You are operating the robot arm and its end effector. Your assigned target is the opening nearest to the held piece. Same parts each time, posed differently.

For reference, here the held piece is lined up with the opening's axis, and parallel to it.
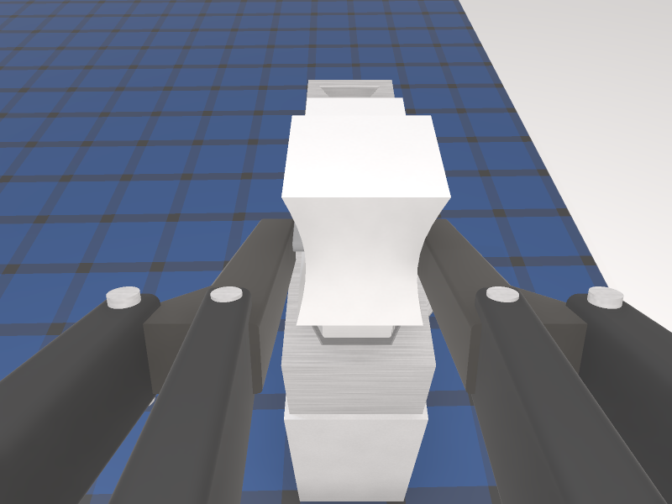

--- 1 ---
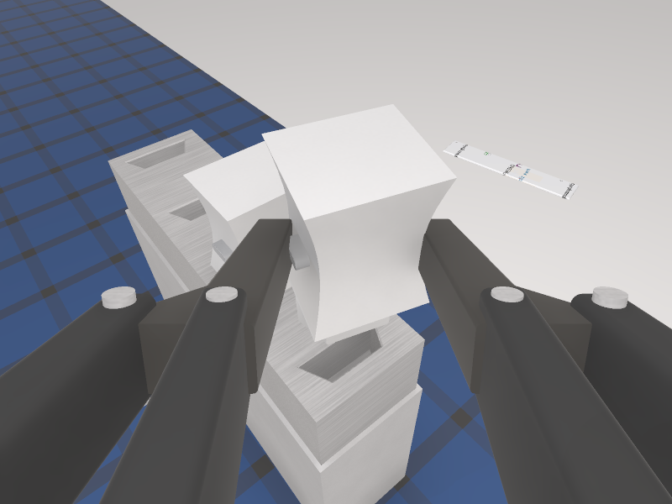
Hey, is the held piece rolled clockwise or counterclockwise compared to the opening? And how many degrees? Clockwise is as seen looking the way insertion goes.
17 deg clockwise
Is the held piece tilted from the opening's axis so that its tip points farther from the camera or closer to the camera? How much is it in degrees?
3 deg farther
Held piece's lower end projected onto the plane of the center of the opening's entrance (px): (351, 347)
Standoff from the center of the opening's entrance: 14.8 mm

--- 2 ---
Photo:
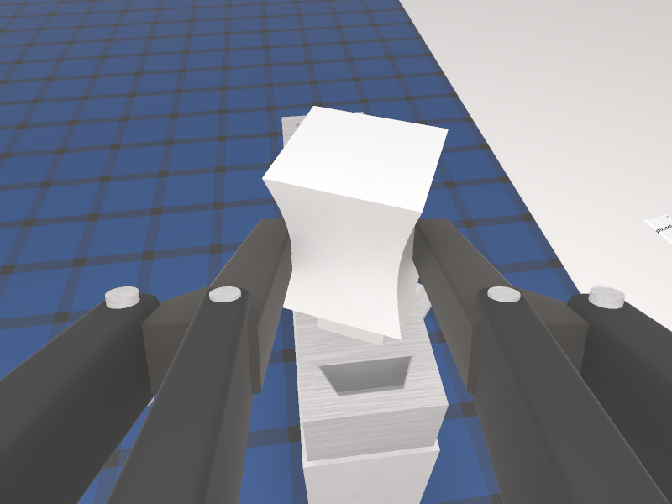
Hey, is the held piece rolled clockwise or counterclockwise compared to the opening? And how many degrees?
25 deg clockwise
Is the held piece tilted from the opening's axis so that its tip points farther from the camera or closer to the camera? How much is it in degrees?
0 deg
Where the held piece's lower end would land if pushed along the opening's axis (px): (353, 355)
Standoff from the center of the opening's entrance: 18.5 mm

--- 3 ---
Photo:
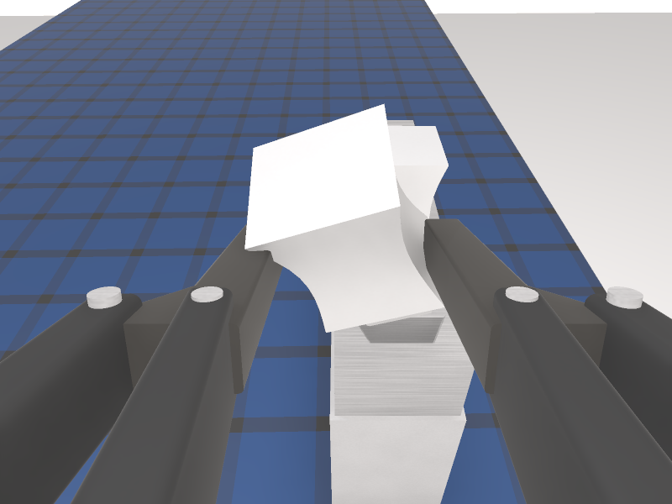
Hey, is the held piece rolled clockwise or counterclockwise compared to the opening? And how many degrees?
0 deg
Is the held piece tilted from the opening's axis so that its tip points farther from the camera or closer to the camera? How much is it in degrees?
19 deg farther
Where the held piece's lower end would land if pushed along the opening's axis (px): (394, 337)
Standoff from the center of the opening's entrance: 15.8 mm
